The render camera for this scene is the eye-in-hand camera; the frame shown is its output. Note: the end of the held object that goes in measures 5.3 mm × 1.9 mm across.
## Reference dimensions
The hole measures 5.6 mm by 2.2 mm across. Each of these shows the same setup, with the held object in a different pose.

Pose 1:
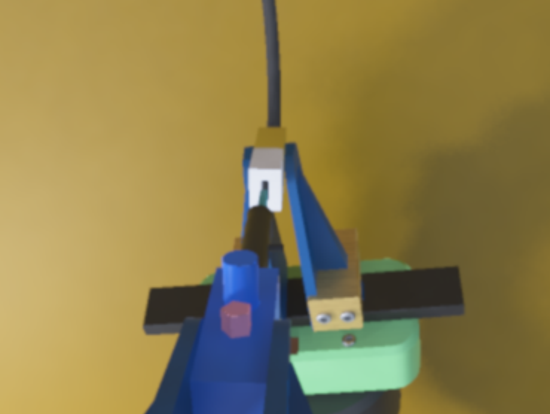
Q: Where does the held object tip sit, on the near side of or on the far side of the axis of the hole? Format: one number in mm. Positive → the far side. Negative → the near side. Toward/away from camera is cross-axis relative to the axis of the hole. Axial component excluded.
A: 0.0
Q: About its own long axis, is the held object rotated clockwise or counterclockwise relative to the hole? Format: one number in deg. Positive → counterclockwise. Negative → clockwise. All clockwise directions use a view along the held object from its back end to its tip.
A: 0
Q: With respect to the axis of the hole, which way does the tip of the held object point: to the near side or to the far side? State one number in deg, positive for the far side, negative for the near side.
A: 0
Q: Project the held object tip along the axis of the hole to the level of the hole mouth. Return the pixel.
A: (265, 190)

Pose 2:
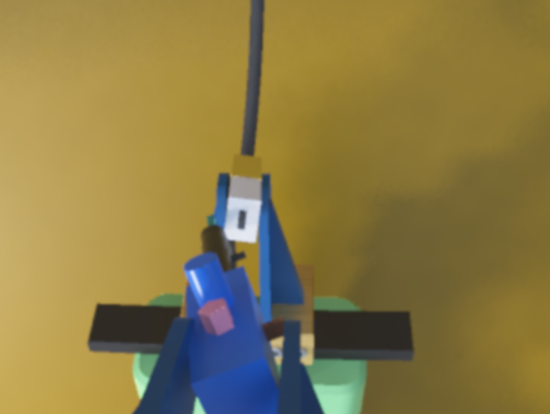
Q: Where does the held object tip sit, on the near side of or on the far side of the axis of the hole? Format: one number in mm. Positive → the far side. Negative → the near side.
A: +1.6
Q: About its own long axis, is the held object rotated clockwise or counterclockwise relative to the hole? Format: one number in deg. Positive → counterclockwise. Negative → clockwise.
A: +26
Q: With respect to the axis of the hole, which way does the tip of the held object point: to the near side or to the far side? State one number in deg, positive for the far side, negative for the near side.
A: +5
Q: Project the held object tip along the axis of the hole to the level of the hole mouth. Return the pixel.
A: (213, 222)

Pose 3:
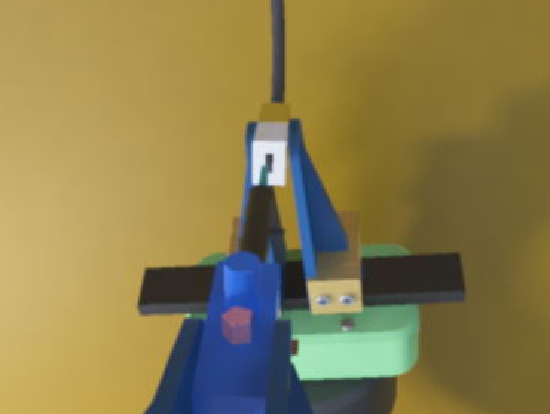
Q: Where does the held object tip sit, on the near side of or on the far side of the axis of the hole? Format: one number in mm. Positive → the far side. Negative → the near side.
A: +1.1
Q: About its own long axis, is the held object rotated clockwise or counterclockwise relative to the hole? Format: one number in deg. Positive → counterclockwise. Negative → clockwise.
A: 0
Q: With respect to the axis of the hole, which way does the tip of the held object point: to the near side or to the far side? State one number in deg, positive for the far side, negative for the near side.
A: -6
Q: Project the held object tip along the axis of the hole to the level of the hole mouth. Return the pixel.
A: (265, 167)

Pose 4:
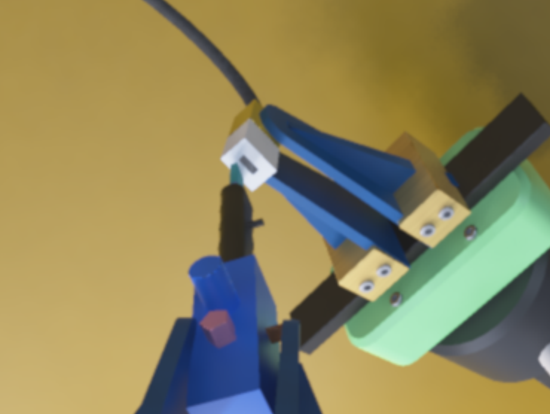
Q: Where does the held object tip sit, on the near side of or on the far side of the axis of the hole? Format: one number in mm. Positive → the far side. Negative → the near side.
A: +2.2
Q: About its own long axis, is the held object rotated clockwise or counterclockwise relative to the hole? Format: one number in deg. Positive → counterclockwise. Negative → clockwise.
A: -25
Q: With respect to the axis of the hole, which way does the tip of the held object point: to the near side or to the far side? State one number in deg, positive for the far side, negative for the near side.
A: -5
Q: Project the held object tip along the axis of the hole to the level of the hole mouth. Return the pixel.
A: (237, 170)

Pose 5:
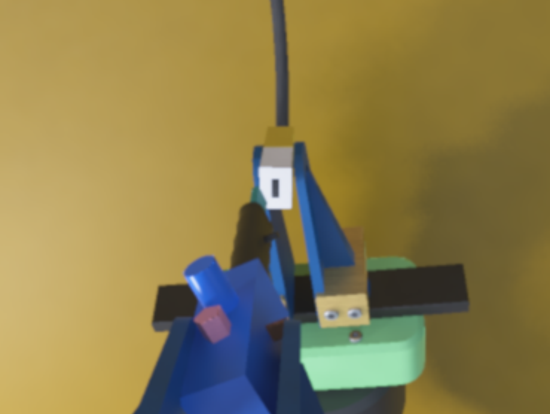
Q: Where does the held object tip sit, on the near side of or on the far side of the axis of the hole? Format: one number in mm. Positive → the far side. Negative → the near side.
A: -1.6
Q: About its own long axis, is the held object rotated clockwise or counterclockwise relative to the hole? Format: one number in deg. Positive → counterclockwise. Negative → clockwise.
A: +25
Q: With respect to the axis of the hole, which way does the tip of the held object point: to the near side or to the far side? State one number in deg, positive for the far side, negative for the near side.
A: -1
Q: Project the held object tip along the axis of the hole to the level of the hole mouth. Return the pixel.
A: (262, 180)
